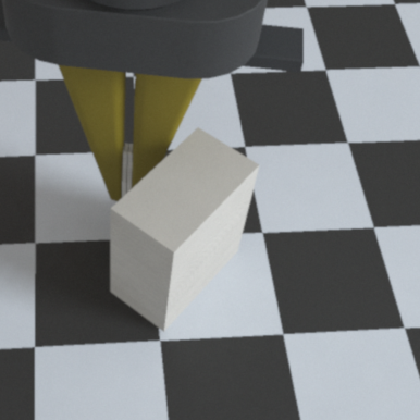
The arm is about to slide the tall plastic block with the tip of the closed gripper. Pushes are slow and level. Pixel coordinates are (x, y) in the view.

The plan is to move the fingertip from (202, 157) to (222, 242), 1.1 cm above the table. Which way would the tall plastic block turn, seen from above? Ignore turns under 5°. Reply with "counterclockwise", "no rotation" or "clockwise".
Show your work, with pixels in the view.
In the view, it goes mostly down.
The center of mass is at (180, 232). Projected to the push's height, it's at (177, 258).
The push's line passes right of the center of mass.
Pushing down, right of the center of mass, turns it clockwise.
Answer: clockwise
